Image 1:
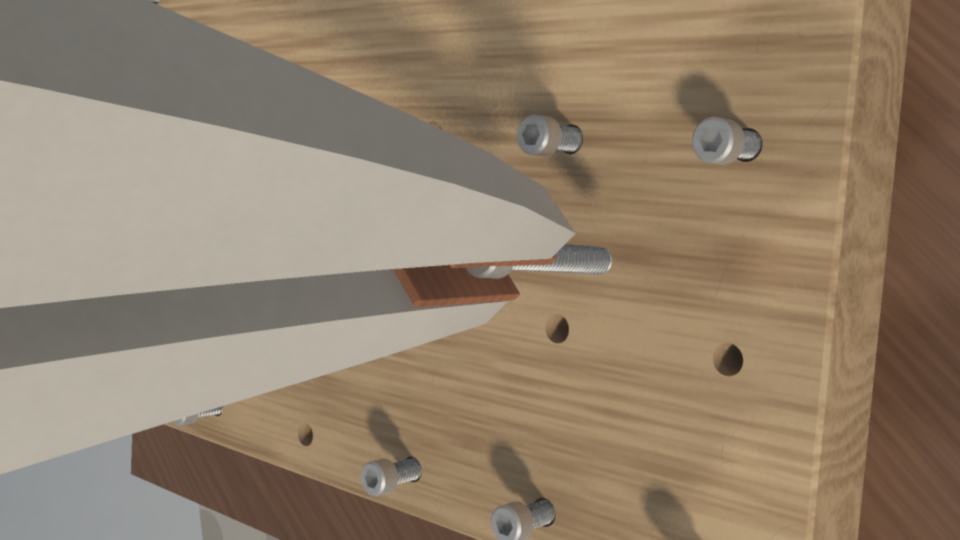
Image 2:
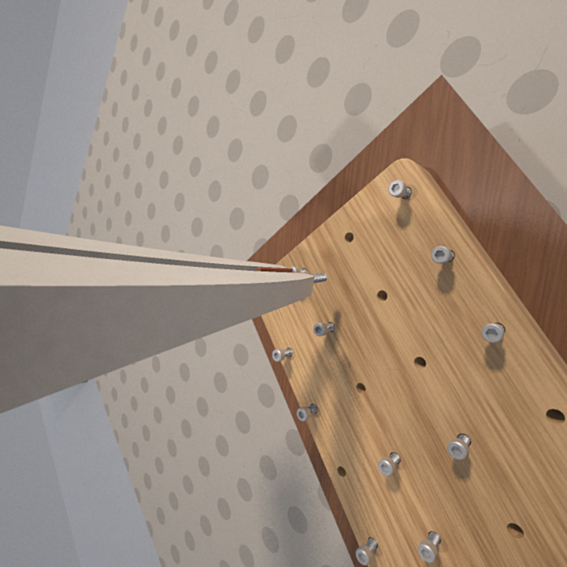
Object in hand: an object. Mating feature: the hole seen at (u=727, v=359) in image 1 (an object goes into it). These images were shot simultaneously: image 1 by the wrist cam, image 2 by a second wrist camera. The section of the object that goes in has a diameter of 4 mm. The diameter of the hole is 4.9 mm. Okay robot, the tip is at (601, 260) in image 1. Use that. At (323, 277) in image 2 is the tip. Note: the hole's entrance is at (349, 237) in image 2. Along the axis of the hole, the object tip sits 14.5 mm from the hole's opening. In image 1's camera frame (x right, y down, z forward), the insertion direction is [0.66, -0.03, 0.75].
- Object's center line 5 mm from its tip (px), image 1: (580, 259)
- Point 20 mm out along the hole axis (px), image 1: (654, 373)
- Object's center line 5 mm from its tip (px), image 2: (316, 278)
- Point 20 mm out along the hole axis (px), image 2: (324, 233)
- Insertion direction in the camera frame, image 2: [0.66, -0.03, 0.75]
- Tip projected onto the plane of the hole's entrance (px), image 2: (341, 277)
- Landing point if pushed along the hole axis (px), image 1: (655, 258)

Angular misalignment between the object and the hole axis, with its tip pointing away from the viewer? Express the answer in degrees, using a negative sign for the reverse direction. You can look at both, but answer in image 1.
-0.8

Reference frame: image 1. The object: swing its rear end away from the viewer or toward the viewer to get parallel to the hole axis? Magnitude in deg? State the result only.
0.8 deg toward

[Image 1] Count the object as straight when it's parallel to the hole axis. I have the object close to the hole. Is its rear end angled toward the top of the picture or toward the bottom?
Top

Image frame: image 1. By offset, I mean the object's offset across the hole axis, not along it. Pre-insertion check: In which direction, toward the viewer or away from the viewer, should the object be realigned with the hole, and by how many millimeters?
Toward the viewer, 10.1 mm

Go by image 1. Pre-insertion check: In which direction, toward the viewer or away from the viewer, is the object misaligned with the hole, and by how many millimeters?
Away from the viewer, 10.1 mm

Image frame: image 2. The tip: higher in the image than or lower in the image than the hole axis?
Lower
